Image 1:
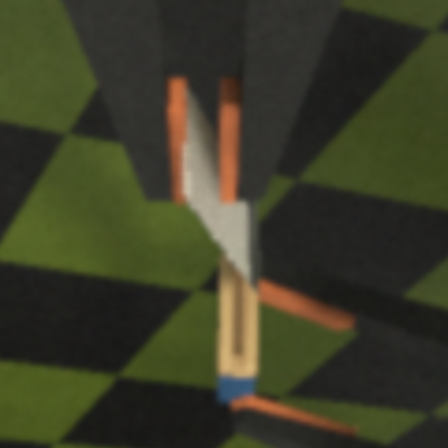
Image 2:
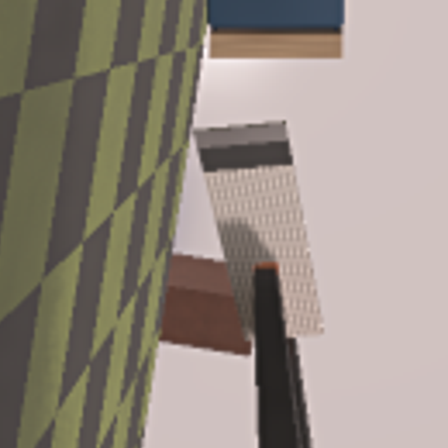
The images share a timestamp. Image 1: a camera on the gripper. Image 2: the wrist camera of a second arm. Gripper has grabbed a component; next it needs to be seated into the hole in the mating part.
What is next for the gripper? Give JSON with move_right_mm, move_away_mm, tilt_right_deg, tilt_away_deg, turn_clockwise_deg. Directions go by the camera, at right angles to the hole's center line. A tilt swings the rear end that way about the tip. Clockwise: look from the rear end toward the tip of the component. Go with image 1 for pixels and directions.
{"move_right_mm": -2.5, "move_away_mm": -6.5, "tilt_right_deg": 11, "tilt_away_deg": 9, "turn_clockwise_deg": 2}
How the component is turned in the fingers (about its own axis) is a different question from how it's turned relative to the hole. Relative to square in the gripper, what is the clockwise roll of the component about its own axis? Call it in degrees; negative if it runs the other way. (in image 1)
-1
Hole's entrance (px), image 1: [238, 309]
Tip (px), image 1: [257, 250]
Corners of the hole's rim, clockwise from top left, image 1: [234, 265], [243, 265], [242, 354], [233, 354]
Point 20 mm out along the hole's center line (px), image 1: [241, 268]
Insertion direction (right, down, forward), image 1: [0.02, 0.38, 0.92]
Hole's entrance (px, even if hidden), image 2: [275, 51]
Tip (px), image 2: [239, 126]
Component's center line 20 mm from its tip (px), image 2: [256, 206]
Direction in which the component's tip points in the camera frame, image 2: [-0.14, -0.80, -0.59]
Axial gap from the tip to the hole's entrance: 13 mm
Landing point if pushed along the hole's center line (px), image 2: [238, 58]
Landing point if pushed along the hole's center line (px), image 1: [254, 277]
